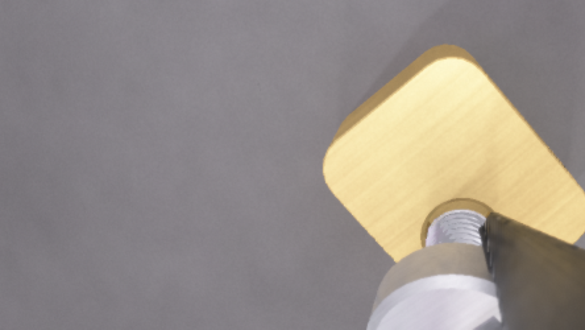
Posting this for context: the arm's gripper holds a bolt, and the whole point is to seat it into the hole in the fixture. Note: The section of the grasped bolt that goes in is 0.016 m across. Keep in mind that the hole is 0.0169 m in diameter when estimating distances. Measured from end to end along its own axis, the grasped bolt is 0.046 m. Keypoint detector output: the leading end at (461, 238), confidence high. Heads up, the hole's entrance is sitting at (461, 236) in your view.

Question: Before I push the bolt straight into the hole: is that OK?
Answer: No. Tilt the bolt's tail end 6° right and 4° toward the camera, pivoting on its leading end. Then push it straight in.

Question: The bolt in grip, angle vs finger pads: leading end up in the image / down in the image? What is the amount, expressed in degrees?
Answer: Up, 7°

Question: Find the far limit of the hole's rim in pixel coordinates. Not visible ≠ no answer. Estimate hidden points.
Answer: (467, 268)

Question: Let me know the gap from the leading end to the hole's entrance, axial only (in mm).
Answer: 1.1 mm

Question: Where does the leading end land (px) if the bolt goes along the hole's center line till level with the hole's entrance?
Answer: (461, 236)

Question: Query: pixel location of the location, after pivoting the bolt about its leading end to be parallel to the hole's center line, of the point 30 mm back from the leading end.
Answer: (471, 295)
